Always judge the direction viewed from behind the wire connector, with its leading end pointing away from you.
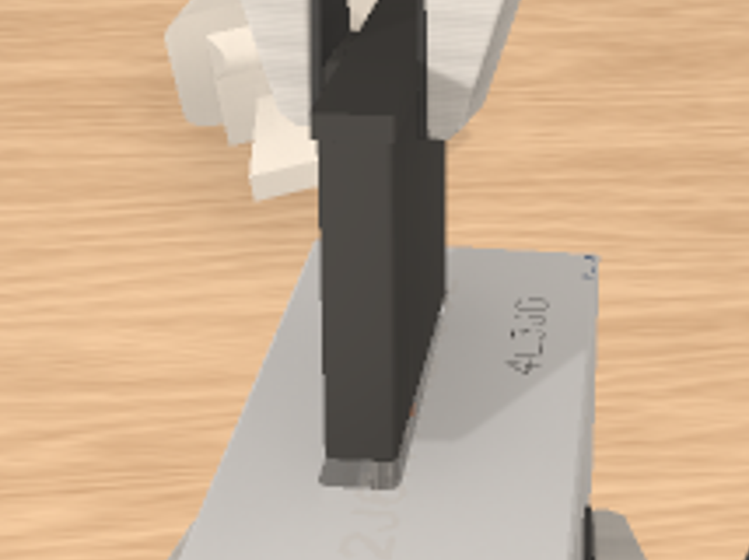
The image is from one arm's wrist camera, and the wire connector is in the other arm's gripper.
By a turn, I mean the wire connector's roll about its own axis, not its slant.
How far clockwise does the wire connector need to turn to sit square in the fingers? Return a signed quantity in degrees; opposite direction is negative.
9
